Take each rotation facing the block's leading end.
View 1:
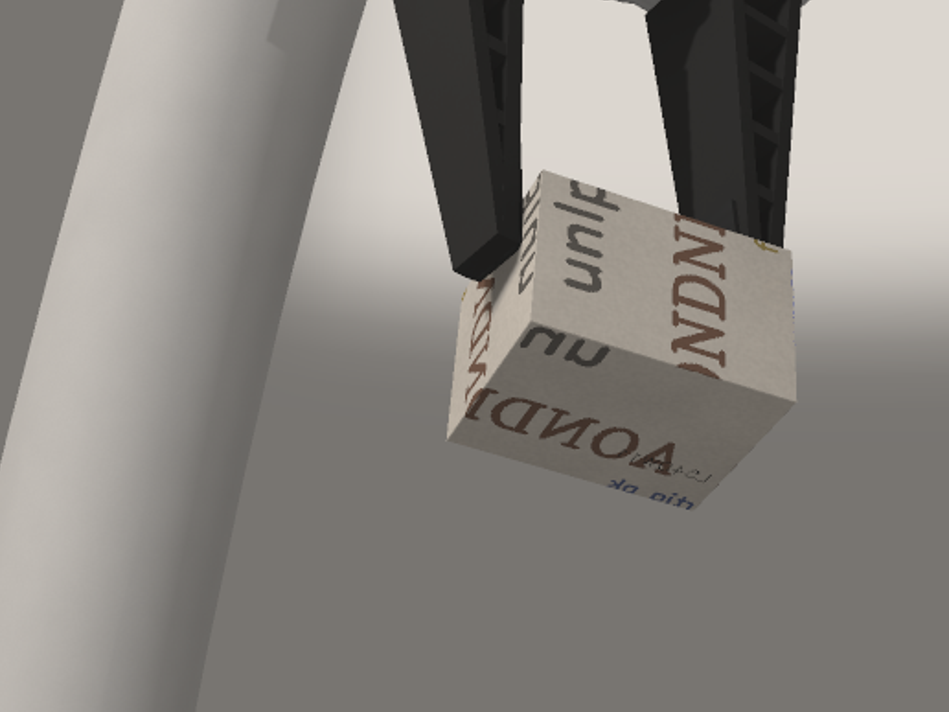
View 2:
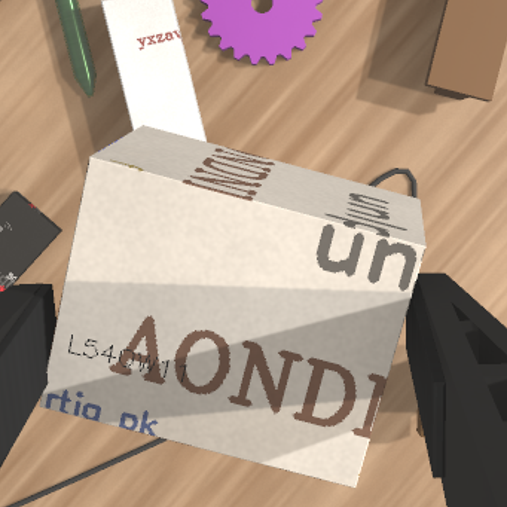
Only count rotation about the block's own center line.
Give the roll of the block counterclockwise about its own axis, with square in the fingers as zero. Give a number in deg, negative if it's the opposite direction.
16
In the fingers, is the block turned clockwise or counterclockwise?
Counterclockwise
